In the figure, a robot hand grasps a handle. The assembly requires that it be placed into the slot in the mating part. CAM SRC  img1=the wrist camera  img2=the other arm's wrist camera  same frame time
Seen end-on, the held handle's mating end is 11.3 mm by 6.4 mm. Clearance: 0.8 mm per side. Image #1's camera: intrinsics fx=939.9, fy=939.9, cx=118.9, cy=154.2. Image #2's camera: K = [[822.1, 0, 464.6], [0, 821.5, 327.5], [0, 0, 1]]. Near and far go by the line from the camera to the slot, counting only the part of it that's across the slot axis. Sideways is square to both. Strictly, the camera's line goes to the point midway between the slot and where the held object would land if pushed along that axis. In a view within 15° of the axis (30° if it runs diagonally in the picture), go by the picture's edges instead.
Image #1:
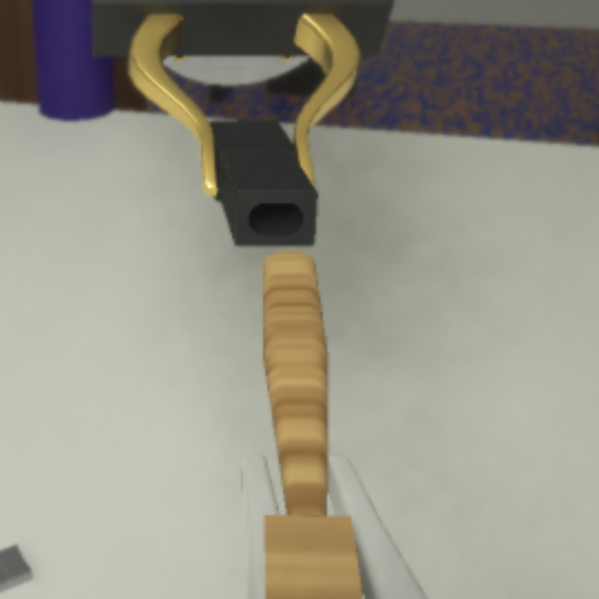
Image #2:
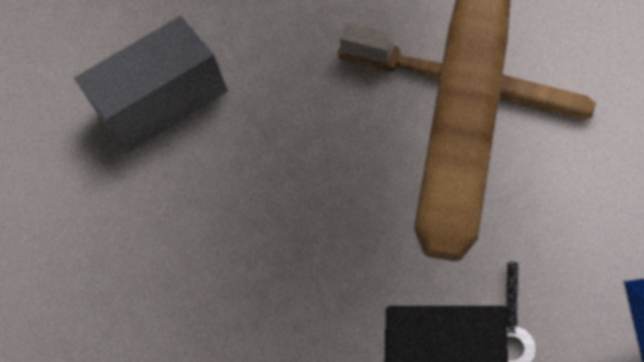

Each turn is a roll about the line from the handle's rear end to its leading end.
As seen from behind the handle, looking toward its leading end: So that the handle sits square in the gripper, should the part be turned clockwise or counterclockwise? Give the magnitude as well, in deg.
Clockwise, 5 degrees
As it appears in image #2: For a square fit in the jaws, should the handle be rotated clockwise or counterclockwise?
Counterclockwise
